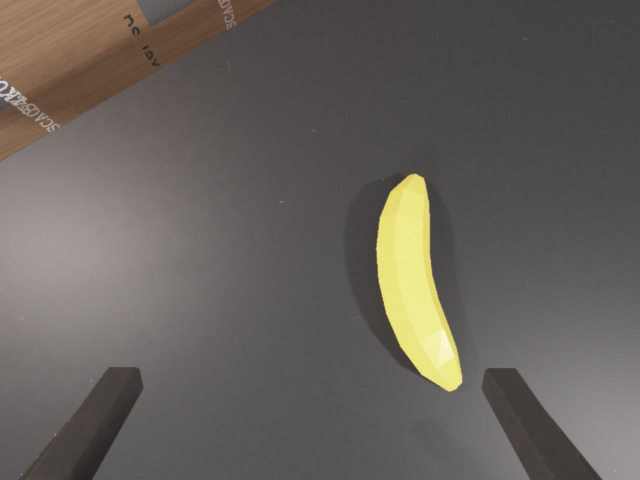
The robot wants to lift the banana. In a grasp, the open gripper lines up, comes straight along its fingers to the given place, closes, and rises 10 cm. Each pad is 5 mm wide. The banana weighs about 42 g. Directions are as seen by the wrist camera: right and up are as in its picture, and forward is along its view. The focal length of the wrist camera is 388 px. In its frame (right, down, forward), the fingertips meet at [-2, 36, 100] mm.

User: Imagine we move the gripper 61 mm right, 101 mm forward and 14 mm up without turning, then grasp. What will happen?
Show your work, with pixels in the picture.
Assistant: Open fingertips: [349, 282] and [518, 282]
Their height above the table: 12 mm
Way in: clear.
The fingers overlap it by 16 mm from their tips.
Width at the pads: 29 mm
Once gripped, the pads press on it about 20° from head-on.
Weight: about 42 g
Center of mass: [412, 277]
The pads can hold that.
Answer: It's held firmly, and lifts cleanly.
